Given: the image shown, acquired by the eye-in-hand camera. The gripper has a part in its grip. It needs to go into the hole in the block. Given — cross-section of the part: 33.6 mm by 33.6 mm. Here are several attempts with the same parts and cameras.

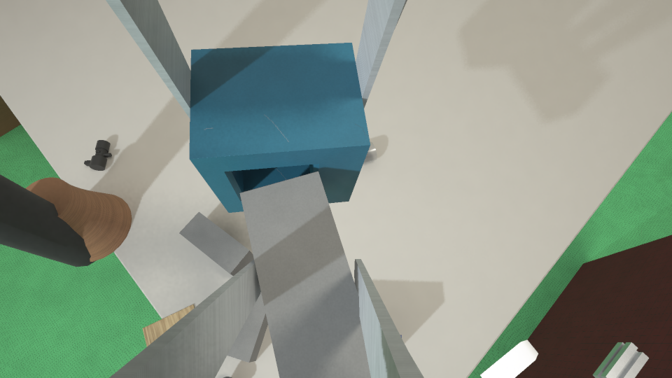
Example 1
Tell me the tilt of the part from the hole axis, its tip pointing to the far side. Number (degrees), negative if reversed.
5

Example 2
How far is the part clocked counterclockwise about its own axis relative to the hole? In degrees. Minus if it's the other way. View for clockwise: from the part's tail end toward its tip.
4

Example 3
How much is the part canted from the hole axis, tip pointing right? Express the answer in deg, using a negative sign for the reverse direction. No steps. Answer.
-9
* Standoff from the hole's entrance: 6 mm

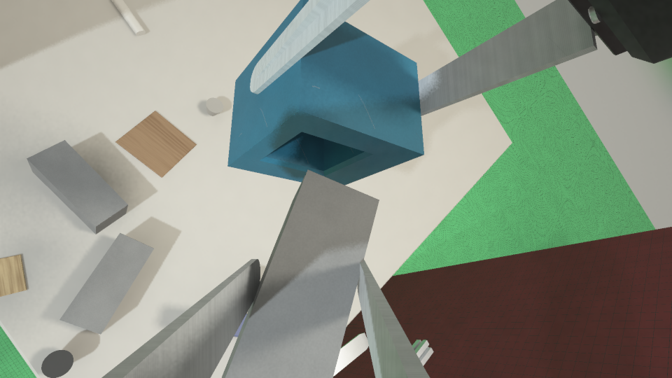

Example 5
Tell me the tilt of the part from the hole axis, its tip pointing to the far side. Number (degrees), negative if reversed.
13

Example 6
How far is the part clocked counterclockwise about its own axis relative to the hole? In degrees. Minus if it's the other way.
21

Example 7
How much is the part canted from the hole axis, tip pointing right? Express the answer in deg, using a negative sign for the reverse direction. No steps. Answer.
17
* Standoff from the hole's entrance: 19 mm

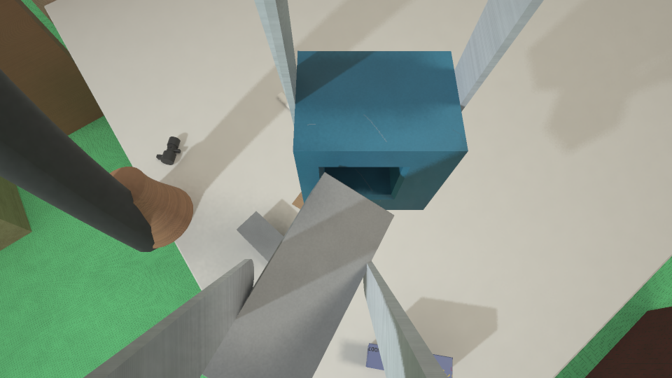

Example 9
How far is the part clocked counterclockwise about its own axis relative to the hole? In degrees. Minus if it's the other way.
-14

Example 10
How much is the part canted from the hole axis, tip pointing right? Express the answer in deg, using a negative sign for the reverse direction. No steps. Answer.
29
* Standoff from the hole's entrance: 10 mm

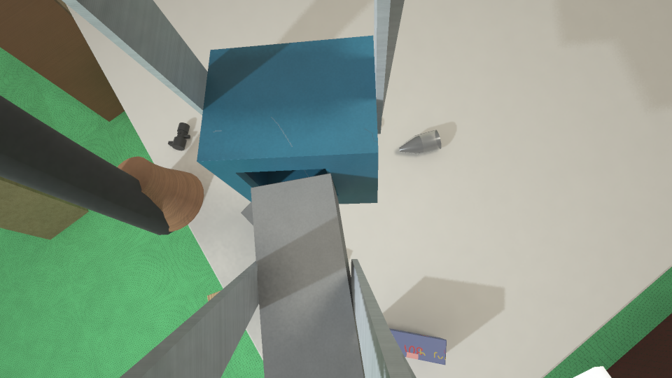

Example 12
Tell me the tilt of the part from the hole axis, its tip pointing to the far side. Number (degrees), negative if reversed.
5

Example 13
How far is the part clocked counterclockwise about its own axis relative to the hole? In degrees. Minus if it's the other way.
-1

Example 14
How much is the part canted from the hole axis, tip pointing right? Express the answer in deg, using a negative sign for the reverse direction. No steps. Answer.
-8
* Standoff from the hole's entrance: 4 mm

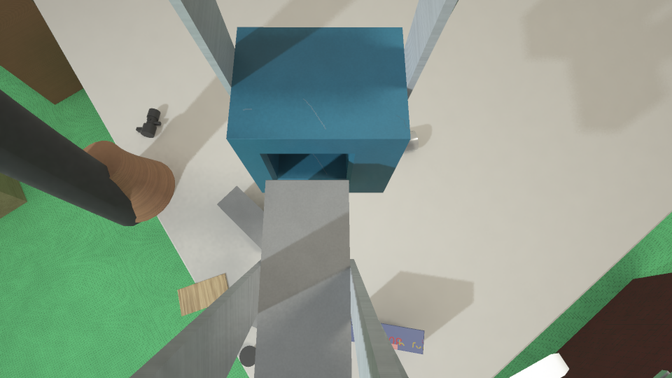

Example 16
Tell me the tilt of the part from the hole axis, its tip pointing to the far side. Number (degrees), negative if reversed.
0

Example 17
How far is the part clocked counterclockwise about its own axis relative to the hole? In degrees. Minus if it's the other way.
0

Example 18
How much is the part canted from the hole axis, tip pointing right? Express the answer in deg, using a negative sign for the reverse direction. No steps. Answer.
0
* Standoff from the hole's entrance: 10 mm

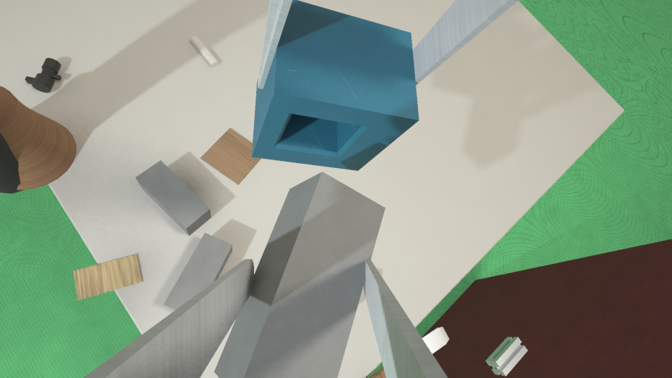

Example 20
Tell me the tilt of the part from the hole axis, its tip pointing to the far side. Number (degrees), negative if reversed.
6

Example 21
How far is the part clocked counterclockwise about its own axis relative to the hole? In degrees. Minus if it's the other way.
-10

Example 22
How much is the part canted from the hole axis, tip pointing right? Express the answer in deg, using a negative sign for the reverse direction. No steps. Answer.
18
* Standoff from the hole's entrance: 35 mm

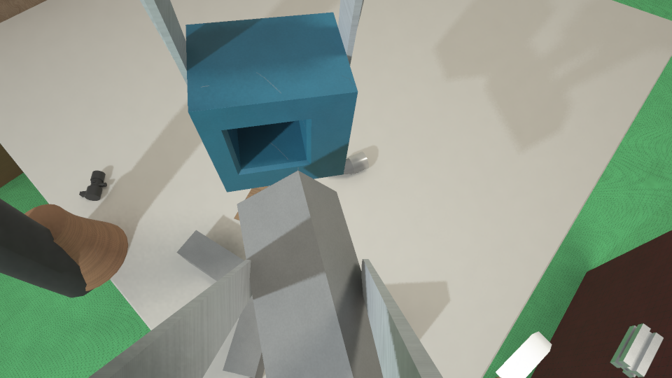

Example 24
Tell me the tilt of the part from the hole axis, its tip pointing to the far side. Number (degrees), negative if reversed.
0

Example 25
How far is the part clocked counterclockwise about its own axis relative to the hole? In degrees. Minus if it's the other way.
33

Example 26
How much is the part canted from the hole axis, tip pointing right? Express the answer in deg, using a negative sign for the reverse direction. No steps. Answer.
-4
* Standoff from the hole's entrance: 25 mm

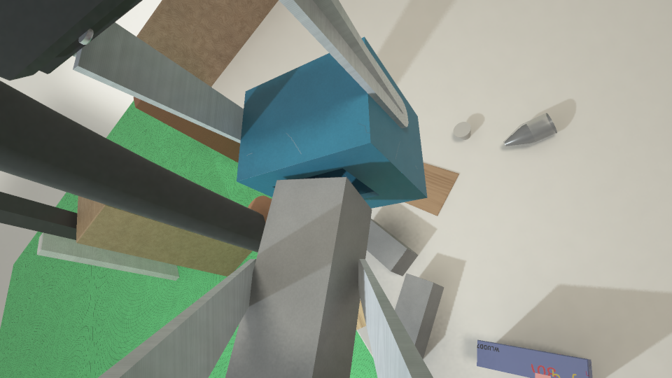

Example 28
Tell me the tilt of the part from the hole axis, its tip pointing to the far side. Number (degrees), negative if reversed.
3

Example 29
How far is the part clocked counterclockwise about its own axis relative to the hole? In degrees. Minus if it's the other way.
-7

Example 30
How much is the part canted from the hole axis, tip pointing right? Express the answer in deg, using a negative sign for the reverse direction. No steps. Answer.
10
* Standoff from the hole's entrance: 6 mm
